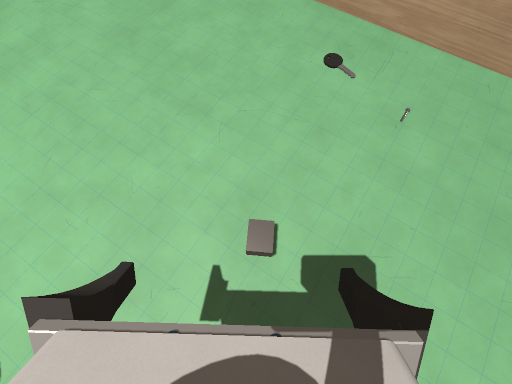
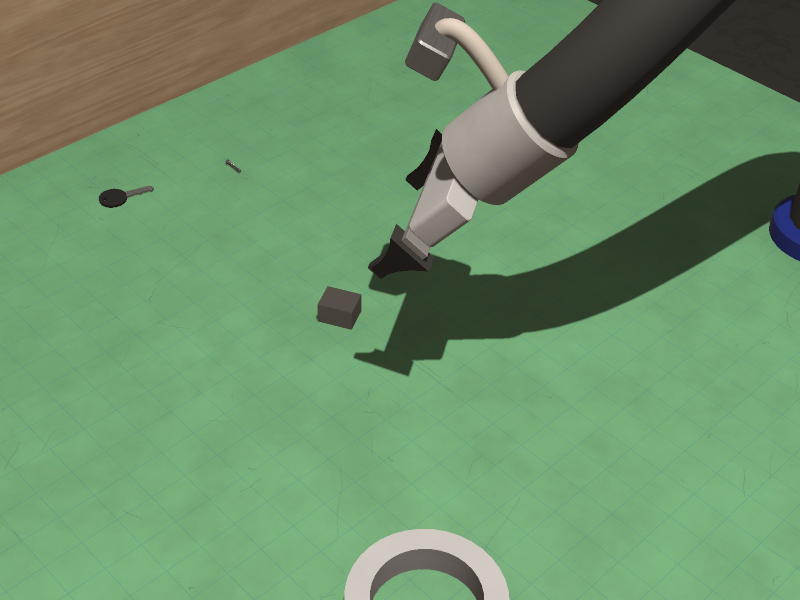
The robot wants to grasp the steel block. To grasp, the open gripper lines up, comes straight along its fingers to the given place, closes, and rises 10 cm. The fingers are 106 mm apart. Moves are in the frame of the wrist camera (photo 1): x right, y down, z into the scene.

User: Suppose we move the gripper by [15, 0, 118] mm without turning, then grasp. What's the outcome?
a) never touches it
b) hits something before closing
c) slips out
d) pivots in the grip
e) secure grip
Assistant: e
